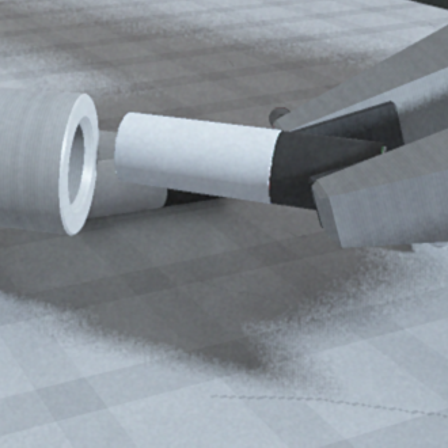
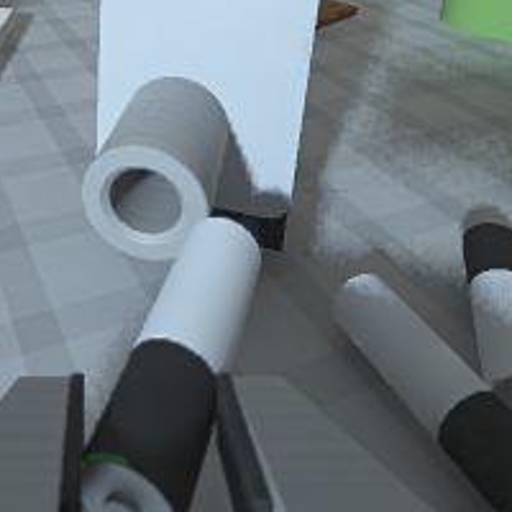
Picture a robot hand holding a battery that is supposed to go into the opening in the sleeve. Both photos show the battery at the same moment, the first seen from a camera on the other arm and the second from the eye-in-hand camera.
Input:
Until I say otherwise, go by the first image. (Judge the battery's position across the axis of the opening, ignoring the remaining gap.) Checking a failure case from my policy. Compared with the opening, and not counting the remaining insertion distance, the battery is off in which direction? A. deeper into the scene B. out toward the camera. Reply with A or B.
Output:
A
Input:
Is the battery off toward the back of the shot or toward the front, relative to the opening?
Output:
Toward the back
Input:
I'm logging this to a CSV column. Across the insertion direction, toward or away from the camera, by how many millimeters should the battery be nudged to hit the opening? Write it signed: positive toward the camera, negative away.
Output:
16.9
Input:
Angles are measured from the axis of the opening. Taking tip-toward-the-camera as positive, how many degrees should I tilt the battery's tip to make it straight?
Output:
6.3 degrees
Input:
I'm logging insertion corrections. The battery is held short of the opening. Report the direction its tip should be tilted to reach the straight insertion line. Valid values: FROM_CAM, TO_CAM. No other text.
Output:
TO_CAM
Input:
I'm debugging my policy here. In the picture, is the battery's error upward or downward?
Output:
Upward
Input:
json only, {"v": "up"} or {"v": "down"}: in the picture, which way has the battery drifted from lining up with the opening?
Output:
{"v": "up"}
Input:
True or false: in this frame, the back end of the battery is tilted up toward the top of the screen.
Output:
False
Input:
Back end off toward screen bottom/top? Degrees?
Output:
Toward screen bottom, 2.3°
